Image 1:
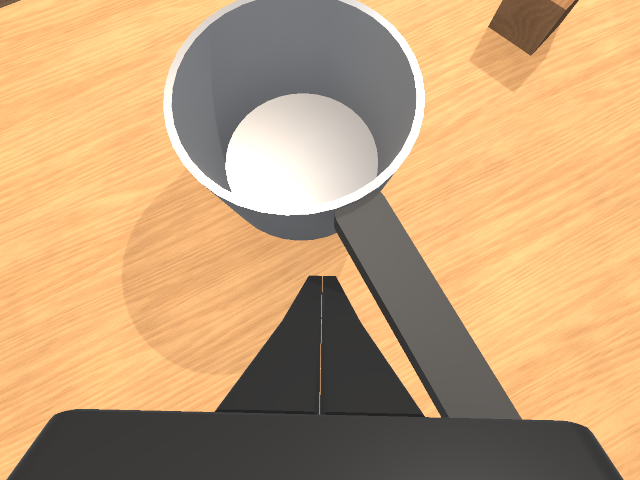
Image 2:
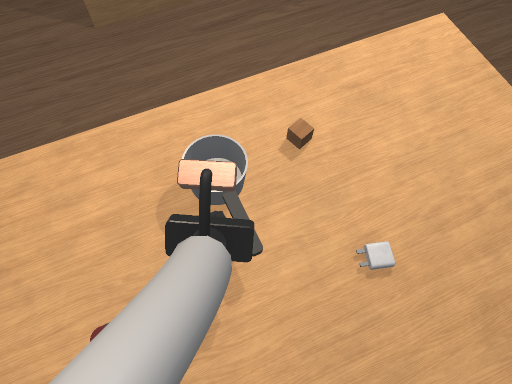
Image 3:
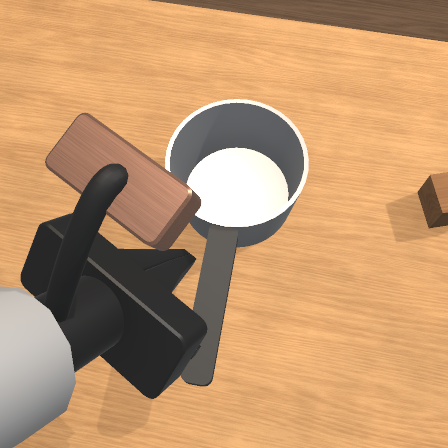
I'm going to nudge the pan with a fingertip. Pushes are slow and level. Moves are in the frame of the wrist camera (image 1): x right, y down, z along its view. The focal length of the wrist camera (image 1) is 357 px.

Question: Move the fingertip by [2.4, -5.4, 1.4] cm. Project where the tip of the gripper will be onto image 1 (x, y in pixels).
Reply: [370, 170]

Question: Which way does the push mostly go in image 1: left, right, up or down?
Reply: up

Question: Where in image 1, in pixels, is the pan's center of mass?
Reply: [306, 150]

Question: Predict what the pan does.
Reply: It slides, and turns counterclockwise by about 30° (seen from above).

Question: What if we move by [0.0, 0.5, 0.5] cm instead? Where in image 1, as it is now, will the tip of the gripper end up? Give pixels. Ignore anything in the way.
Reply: [322, 290]

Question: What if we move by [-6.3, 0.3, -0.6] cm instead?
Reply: [182, 288]

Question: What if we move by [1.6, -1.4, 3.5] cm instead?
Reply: [350, 248]

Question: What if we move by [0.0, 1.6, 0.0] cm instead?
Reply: [322, 314]
